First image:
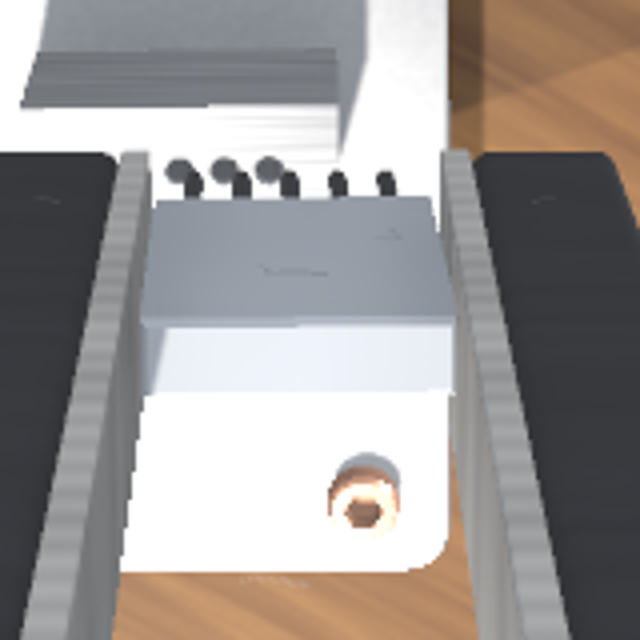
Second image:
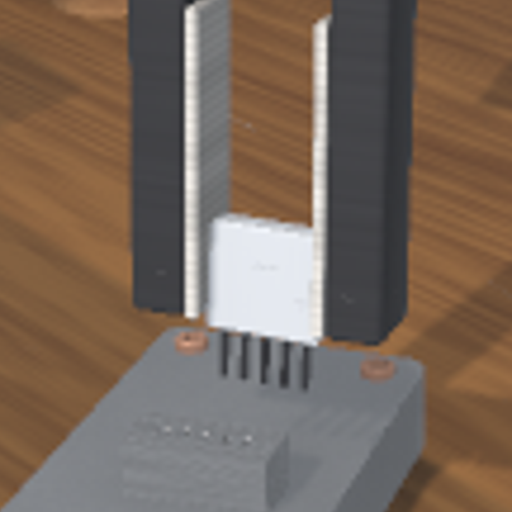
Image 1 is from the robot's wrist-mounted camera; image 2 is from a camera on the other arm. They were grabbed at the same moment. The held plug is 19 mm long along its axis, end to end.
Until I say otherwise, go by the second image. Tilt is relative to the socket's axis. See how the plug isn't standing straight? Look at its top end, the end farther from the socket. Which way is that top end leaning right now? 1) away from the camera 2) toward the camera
1
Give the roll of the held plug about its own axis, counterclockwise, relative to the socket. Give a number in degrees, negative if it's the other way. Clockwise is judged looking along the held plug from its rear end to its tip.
-1
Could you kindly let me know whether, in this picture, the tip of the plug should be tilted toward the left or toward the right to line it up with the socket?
The tip should be tilted toward the right.
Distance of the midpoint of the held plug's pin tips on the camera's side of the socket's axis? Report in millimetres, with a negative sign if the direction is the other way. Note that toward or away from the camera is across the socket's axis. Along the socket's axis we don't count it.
0
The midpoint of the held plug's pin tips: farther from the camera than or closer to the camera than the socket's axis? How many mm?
0 mm
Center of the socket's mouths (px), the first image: [179, 171]
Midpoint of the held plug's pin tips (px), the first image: [289, 179]
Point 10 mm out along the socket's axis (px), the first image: [166, 269]
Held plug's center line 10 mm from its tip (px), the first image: [294, 262]
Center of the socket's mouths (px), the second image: [205, 435]
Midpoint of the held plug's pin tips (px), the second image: [263, 382]
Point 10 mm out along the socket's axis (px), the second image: [202, 359]
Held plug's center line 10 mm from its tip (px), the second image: [268, 302]
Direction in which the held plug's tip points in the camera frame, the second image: [-0.07, 0.95, 0.29]
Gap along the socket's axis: 6 mm
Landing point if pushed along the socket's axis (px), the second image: [265, 431]
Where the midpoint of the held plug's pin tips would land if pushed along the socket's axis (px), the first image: [291, 120]
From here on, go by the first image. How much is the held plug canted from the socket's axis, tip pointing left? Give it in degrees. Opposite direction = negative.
1
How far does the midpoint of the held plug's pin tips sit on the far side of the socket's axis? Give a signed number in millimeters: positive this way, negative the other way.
-4
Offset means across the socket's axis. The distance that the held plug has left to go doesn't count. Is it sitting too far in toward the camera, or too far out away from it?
Too far in toward the camera
